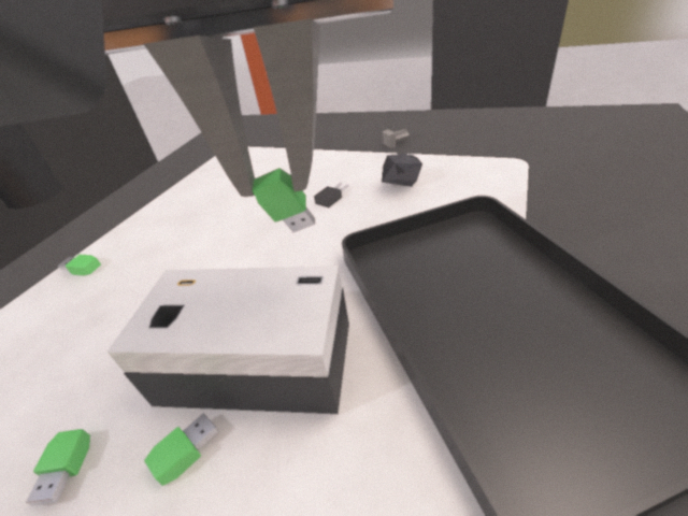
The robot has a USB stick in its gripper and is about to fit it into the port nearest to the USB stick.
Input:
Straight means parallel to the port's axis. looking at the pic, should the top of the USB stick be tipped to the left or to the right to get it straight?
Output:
right
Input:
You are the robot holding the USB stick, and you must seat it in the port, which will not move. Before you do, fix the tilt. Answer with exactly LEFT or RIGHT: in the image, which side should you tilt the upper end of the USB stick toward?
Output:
RIGHT
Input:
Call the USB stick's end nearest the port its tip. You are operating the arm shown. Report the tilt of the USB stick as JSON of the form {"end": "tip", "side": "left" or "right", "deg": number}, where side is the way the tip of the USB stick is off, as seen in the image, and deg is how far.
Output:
{"end": "tip", "side": "right", "deg": 20.3}
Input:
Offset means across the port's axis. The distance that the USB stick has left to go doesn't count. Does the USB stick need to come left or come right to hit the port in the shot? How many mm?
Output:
Left, 3.7 mm
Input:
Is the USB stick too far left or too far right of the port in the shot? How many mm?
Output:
Right, 3.7 mm
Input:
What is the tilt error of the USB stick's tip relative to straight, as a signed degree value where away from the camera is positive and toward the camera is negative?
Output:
+8.7°
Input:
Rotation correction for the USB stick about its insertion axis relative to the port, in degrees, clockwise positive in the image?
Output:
+6.4
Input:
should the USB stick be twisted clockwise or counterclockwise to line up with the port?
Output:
clockwise
